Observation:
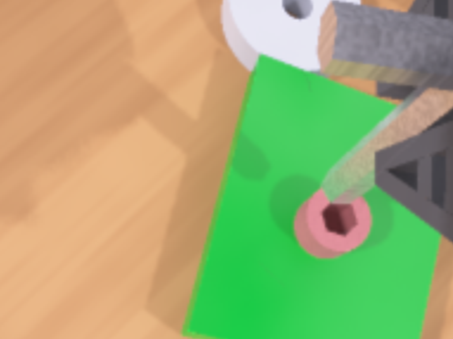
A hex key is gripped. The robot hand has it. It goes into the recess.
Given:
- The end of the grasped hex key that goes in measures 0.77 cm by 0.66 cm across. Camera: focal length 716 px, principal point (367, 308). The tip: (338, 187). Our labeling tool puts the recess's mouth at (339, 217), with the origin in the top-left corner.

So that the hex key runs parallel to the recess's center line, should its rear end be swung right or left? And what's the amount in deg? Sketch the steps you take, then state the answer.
Tip at (338, 187)
30 mm back along its center line: (398, 138)
If it were straight, that would be at (398, 138)
The difference has a component of 0.0 px right
At about 5.98 px/mm, that's 0.0 / 5.98 = 0.0 mm
Its rear end leans asin(0.0 / 30) = 0° that way
Answer: 0°
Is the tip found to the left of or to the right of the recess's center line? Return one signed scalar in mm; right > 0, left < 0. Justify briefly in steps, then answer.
Tip at (338, 187), recess at (339, 217)
Gap along the axis ≈ 11.1 mm
Pushed straight in, it lands at (321, 201)
Its miss has a component of 17.7 px left
Scale that way ≈ 4.57 px/mm
Offset = 17.7 / 4.57 = 3.9 mm
Answer: -3.9
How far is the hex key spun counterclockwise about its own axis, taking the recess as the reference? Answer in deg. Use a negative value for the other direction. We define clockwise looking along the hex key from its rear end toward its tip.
14
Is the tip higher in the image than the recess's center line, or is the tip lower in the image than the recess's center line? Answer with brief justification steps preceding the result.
Tip at (338, 187), recess at (339, 217)
Gap along the axis ≈ 11.1 mm
Pushed straight in, it lands at (321, 201)
Its miss has a component of 14.8 px toward the top of the picture
Scale that way ≈ 4.67 px/mm
Offset = 14.8 / 4.67 = 3.2 mm
Answer: Higher
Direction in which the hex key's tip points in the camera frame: [-0.35, 0.10, 0.93]
